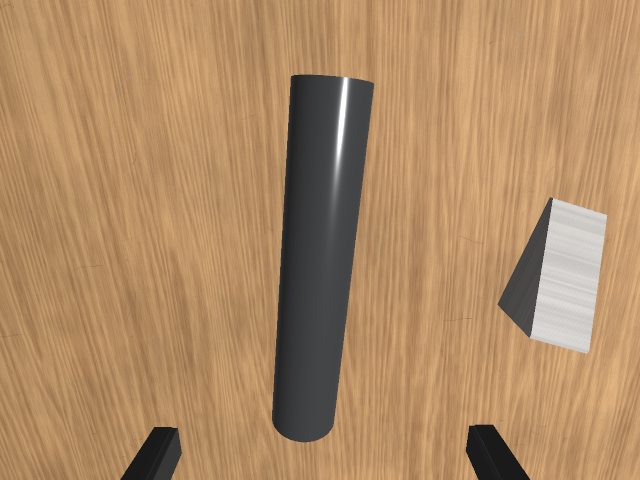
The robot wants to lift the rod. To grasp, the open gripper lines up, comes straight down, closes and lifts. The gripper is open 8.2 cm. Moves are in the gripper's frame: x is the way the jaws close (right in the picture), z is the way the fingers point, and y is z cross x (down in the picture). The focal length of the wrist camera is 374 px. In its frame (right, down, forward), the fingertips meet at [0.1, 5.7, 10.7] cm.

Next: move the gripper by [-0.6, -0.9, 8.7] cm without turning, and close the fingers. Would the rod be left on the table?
Yes

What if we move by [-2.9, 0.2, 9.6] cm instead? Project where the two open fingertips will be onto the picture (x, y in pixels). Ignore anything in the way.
[190, 296] and [344, 295]

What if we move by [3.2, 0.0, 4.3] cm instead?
[298, 350] and [505, 348]

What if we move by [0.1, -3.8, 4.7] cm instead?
[216, 257] and [434, 255]

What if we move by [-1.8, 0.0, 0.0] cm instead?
[116, 440] and [402, 438]

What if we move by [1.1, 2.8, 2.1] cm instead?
[239, 454] and [466, 452]

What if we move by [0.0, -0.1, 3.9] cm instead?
[217, 356] and [430, 354]
